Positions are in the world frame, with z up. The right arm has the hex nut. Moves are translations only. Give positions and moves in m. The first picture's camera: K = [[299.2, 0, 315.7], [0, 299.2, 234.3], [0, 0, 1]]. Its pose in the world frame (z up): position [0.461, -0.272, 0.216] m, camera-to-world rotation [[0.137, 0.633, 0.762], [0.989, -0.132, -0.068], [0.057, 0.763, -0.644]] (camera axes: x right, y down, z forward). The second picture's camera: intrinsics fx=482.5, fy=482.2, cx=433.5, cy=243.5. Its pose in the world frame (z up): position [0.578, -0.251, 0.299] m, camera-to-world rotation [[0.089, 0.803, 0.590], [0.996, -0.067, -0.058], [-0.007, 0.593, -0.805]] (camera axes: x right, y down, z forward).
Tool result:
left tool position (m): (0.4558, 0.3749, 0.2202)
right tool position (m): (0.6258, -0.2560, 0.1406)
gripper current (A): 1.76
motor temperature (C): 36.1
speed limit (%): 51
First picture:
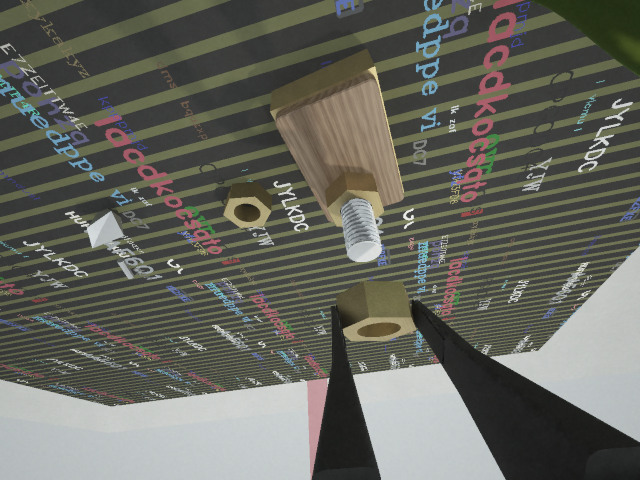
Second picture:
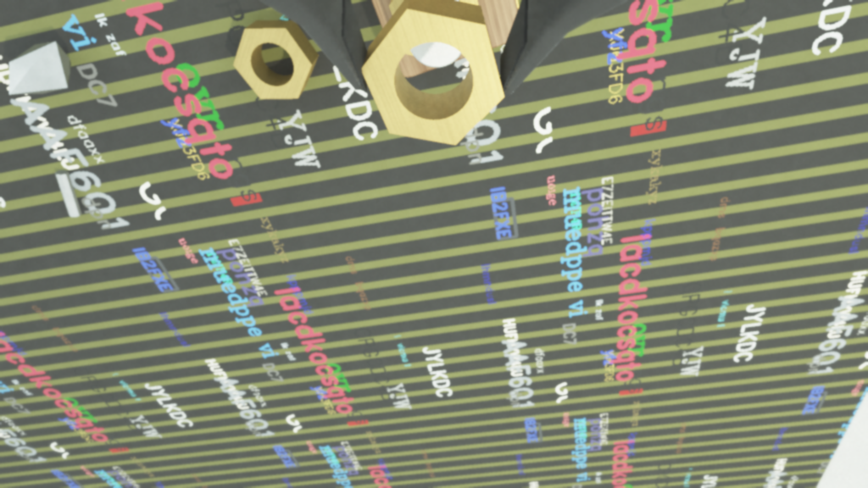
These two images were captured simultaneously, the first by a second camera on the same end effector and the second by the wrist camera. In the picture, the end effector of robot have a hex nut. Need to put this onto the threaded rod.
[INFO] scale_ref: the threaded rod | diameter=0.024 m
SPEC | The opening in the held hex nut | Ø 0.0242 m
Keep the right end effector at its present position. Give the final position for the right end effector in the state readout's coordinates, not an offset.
(0.6258, -0.2560, 0.1406)
